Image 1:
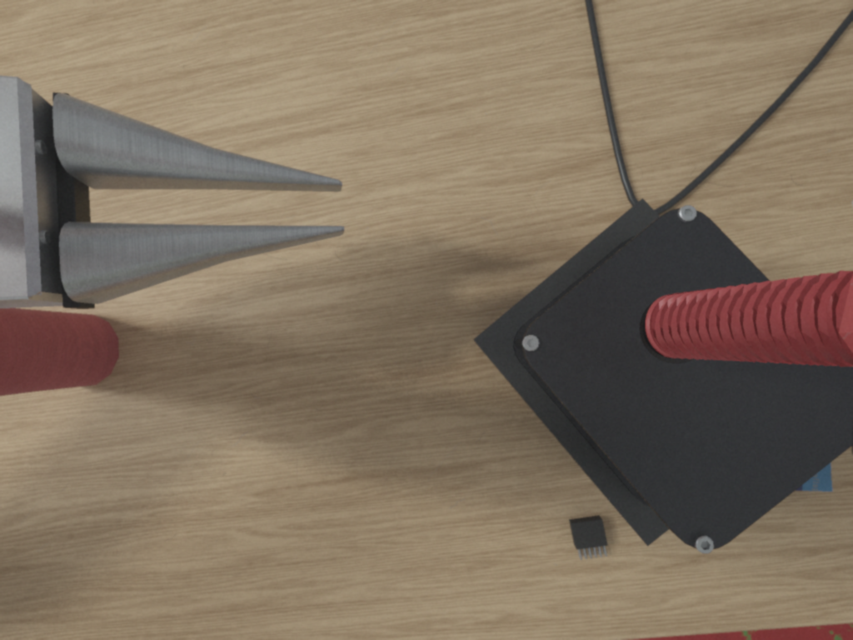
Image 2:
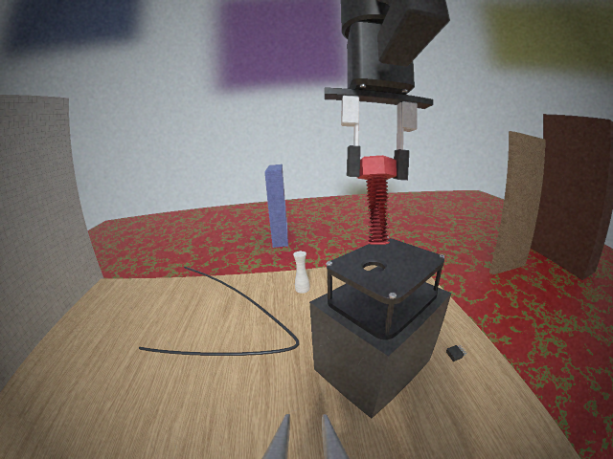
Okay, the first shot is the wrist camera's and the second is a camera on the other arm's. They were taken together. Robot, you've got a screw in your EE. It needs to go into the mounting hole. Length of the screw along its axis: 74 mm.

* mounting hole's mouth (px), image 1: (675, 329)
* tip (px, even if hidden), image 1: (671, 325)
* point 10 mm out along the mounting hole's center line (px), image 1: (688, 328)
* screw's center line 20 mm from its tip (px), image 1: (728, 323)
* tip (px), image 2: (378, 243)
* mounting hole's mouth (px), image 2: (374, 265)
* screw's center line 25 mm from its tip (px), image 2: (378, 214)
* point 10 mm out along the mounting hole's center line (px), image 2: (374, 255)
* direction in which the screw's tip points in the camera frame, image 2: [0.03, 1.00, 0.03]
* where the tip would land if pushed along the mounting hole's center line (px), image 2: (376, 272)
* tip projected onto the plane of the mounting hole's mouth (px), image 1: (636, 329)
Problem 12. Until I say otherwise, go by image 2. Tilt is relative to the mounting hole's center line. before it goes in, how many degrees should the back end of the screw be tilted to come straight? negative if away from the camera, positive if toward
+18°
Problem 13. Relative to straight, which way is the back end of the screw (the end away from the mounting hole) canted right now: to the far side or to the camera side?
Far side
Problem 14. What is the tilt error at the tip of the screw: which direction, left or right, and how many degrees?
Right, 3°
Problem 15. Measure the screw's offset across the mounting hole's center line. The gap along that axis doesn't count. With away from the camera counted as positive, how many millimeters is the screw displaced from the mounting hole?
-13 mm
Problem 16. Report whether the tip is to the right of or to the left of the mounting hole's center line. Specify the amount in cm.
0.3 cm right
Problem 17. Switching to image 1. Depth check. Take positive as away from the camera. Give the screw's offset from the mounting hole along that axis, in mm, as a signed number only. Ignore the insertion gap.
-13
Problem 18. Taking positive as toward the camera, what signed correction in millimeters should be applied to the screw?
-13 mm
